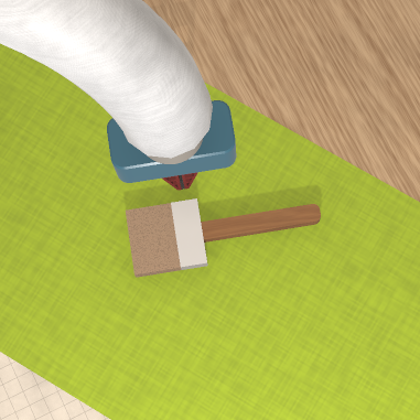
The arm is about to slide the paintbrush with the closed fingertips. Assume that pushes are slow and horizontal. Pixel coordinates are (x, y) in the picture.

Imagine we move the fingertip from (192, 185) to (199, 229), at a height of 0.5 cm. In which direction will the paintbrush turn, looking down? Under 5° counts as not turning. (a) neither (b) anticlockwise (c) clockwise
a
